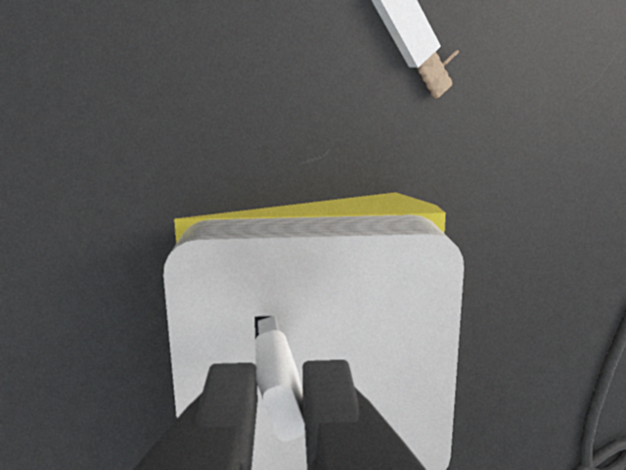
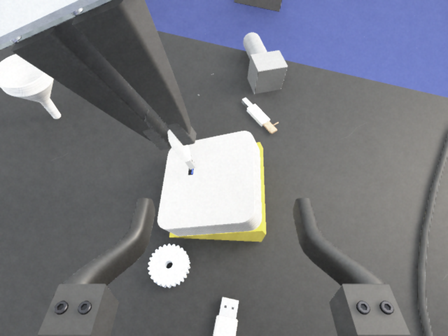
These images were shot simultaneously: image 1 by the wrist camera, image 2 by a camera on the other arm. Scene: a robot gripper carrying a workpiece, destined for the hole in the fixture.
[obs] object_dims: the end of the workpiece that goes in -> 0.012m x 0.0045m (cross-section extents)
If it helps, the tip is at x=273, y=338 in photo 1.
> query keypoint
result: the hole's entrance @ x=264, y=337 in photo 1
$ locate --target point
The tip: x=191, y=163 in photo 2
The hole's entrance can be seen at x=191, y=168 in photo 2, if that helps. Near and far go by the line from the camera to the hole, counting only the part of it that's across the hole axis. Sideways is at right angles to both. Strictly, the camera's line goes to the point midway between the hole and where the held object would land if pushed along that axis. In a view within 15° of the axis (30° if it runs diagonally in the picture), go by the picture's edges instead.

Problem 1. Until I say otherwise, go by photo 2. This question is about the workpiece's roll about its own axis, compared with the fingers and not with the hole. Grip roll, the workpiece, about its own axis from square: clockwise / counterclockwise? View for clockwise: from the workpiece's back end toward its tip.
counterclockwise
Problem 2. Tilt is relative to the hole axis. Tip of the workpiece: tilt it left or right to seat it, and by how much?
Right by 6°
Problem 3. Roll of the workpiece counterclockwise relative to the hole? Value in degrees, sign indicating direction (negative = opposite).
16
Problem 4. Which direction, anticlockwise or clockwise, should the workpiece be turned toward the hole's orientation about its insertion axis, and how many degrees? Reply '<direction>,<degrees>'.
clockwise,16
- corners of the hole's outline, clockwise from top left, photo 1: x=254, y=316, x=272, y=315, x=274, y=358, x=255, y=358
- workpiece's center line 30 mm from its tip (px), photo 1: x=282, y=398
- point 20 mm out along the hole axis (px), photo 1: x=261, y=377
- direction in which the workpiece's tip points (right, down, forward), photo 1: [-0.11, -0.22, 0.97]
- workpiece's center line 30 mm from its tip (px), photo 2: x=175, y=139
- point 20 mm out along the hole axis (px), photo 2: x=179, y=155
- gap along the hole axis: 4.7 mm
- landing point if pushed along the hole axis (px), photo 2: x=194, y=165
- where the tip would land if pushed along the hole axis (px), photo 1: x=274, y=330
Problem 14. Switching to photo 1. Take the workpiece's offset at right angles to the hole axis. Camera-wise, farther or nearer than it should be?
Nearer
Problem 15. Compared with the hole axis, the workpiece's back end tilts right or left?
right
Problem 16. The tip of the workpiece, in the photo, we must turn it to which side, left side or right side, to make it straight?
right
